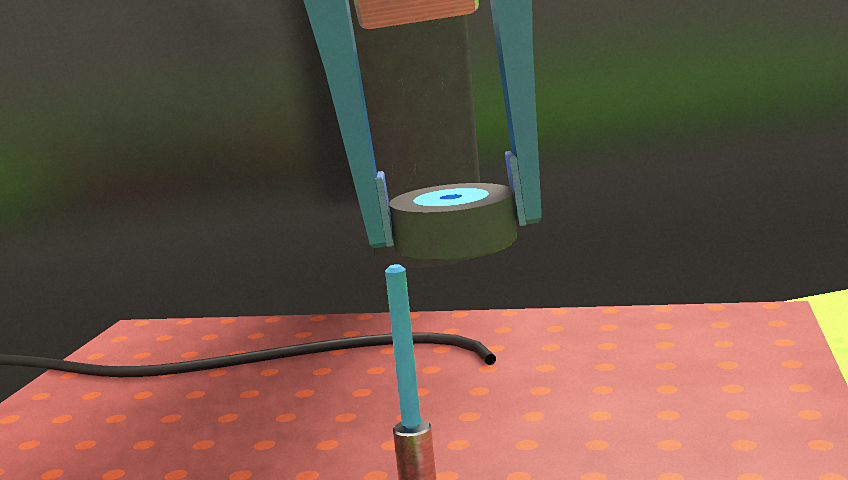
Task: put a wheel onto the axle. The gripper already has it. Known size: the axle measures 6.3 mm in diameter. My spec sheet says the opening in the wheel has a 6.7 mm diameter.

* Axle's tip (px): [394, 266]
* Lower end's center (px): [455, 244]
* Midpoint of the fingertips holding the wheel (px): [455, 231]
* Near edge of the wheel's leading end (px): [459, 260]
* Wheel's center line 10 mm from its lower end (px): [452, 211]
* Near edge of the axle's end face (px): [394, 267]
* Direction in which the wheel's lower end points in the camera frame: [0.11, 0.96, 0.25]
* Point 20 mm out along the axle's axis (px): [388, 203]
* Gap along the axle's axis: 0.83 cm
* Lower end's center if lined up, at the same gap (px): [392, 240]
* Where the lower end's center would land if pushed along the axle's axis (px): [458, 271]
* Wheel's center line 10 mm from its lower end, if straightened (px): [452, 211]
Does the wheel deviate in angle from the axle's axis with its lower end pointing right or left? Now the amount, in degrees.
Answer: Right, 1°
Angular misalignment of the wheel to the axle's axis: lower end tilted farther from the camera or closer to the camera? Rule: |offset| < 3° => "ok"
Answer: ok
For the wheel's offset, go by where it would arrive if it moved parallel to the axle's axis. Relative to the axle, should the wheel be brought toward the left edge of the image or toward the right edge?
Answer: It should be brought toward the left edge.
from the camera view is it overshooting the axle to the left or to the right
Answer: to the right
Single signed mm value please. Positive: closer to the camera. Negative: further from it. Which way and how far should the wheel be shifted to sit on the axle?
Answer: -12.7
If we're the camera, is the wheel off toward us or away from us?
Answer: toward us
